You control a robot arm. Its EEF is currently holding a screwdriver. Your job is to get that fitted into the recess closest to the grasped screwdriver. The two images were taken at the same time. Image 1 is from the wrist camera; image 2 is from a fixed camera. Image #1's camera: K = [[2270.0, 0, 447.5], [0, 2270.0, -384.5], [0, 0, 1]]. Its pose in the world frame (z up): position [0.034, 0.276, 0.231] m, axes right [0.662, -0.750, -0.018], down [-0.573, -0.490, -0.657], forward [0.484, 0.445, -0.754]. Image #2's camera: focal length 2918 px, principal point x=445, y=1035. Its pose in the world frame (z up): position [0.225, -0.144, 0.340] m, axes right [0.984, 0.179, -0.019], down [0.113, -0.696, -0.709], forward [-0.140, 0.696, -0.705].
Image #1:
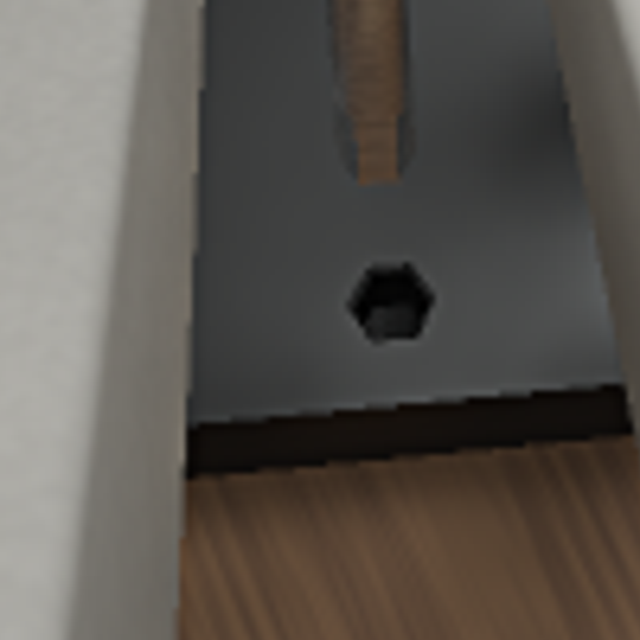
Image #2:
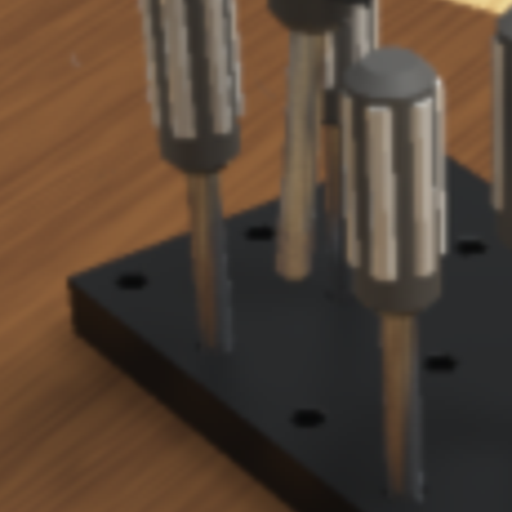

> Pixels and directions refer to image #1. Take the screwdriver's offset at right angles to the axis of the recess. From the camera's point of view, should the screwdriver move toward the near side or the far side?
Toward the far side.
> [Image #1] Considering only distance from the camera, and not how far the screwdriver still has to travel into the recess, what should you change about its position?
Move it farther from the camera
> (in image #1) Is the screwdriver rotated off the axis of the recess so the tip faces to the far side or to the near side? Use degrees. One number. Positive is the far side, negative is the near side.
-7
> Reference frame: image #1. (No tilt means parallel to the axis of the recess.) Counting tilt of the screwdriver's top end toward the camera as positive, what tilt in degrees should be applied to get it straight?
7°
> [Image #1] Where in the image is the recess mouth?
x=391, y=302
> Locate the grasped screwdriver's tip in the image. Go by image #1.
x=377, y=157
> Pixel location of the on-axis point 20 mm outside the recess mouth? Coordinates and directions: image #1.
x=384, y=210
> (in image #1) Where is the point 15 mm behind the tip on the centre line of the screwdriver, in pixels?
x=370, y=53
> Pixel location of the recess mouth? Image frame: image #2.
x=307, y=416
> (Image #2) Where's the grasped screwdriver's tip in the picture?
x=293, y=273
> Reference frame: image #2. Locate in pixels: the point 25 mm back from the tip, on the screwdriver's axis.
x=301, y=151
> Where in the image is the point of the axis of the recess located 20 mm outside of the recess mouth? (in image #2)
x=302, y=329
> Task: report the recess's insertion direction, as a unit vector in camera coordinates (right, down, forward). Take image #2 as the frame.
[0.02, 0.71, 0.70]
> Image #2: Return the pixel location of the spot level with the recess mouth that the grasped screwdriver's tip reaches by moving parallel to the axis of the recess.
x=302, y=417
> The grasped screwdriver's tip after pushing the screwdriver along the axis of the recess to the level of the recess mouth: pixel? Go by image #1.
x=390, y=313
